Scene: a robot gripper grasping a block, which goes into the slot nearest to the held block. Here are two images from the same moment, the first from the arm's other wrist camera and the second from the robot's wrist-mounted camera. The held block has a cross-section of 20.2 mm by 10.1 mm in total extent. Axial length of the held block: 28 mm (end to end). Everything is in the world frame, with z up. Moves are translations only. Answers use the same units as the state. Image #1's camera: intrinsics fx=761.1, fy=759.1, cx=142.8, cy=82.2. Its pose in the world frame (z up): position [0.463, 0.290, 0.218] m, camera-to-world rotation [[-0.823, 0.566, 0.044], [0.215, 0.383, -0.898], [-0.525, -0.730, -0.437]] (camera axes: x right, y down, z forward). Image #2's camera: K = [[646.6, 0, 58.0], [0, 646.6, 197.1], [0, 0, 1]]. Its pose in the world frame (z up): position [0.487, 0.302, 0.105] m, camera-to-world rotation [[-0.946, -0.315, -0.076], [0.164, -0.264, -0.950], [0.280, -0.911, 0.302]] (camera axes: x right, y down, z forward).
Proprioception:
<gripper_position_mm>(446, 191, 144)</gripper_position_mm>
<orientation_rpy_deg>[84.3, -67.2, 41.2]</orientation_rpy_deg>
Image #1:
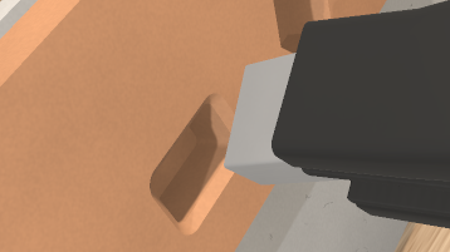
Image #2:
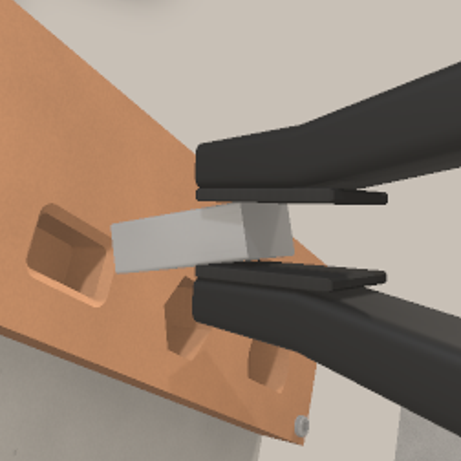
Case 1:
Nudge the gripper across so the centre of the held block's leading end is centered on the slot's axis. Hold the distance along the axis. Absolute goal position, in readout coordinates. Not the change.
(451, 194, 139)
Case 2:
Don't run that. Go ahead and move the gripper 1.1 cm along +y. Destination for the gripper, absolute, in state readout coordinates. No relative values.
(446, 202, 144)
